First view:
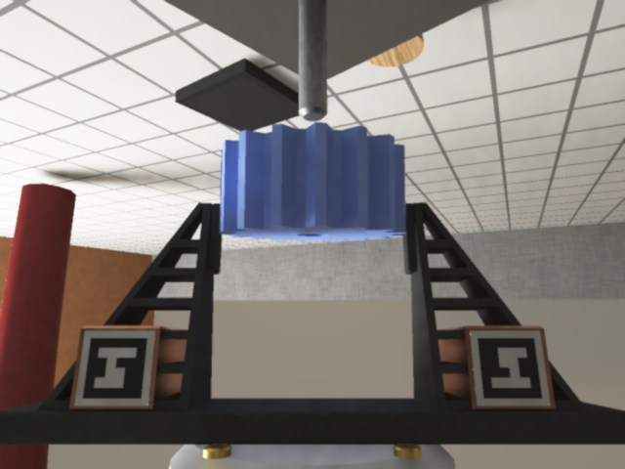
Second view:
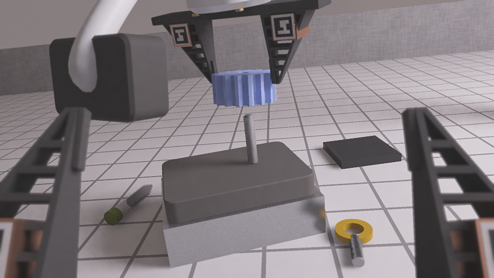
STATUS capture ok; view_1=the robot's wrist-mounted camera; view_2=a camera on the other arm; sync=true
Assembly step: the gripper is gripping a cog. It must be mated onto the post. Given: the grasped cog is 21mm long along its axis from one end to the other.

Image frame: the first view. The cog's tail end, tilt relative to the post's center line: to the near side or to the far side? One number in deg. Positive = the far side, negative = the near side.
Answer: 5
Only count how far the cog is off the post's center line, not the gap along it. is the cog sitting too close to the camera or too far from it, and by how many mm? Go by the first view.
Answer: too close to the camera, 2.6 mm
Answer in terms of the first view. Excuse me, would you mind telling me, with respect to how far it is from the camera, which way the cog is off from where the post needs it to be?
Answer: Too near the camera
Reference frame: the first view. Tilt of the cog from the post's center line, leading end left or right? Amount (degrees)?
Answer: 0 degrees
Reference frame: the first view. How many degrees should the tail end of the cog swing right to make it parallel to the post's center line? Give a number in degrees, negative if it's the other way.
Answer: 0
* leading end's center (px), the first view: (312, 153)
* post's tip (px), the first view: (313, 117)
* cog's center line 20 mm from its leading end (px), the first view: (312, 230)
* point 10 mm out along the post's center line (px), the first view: (313, 152)
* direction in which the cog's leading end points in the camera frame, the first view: [0.00, -1.00, 0.08]
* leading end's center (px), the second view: (244, 101)
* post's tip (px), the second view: (248, 114)
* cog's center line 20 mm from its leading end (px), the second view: (243, 74)
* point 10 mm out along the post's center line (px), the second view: (246, 102)
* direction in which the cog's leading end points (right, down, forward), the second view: [0.06, 0.97, 0.25]
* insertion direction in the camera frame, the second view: [0.10, 0.95, 0.31]
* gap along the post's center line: 11.3 mm
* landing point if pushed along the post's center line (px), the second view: (246, 115)
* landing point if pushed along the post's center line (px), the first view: (312, 112)
